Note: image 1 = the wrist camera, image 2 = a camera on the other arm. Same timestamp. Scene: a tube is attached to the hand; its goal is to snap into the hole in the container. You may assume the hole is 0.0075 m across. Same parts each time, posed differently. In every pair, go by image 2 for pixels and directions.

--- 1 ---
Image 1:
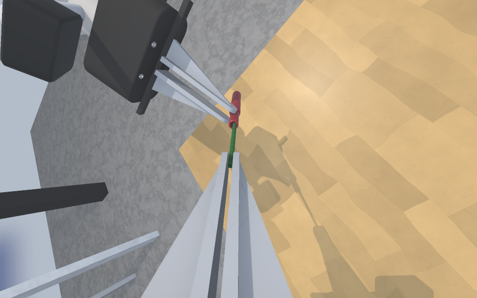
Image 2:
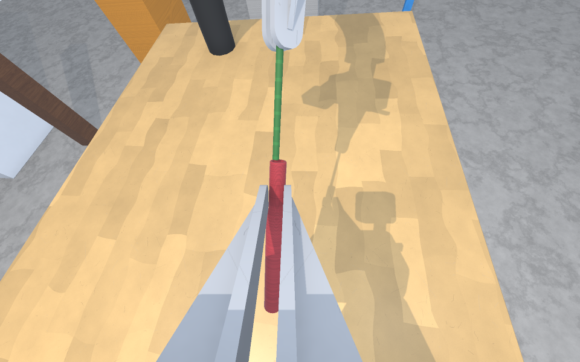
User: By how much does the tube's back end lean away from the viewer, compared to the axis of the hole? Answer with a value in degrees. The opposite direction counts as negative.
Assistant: 0
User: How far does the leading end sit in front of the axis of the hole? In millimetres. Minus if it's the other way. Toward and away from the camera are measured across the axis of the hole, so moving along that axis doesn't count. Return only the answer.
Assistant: -0.6
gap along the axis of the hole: 0.9 mm

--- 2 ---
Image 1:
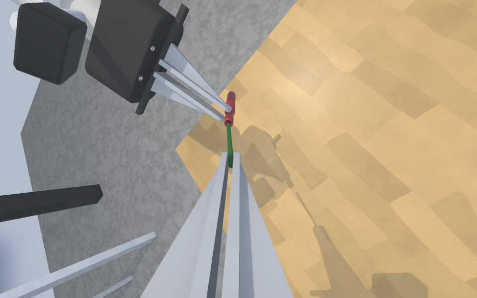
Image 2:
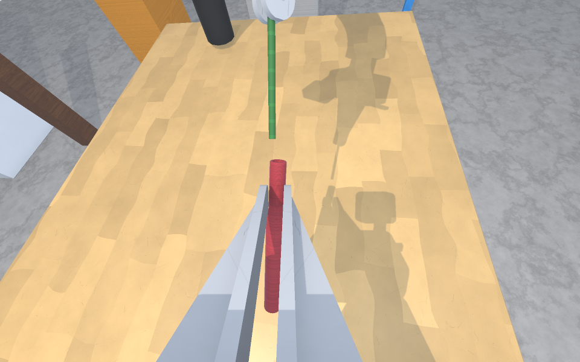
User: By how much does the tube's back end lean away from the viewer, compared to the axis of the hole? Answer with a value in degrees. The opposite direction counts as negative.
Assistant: +4
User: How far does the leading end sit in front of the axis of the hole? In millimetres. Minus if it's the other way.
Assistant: +2.2
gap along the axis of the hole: 13.7 mm
